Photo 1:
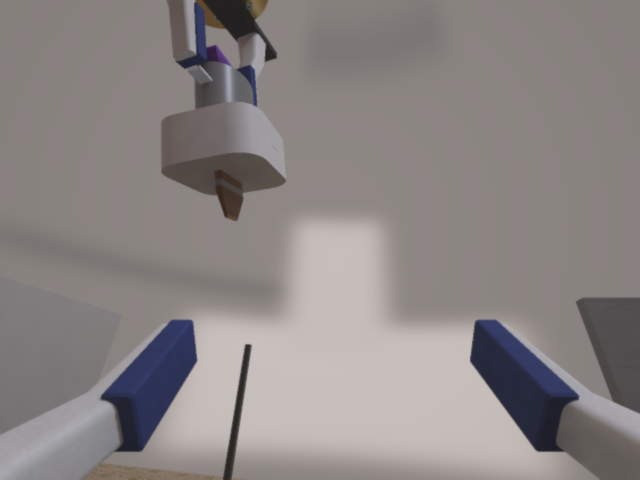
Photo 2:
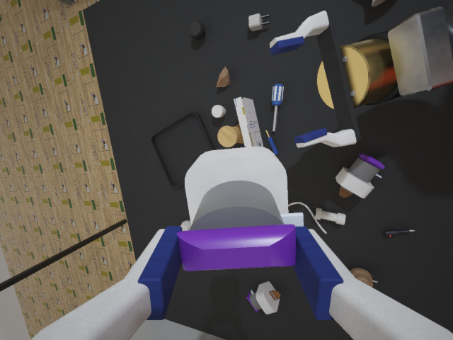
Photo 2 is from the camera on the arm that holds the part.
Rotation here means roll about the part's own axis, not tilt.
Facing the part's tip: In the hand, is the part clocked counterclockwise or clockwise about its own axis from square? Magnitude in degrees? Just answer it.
clockwise, 6°

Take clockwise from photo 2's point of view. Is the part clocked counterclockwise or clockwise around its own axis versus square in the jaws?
counterclockwise
